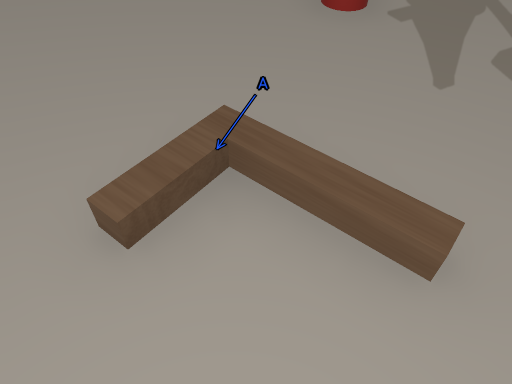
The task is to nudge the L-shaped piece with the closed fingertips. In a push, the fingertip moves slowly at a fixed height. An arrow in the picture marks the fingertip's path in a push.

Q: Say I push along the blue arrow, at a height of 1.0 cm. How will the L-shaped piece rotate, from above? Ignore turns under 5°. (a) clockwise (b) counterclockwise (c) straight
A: b
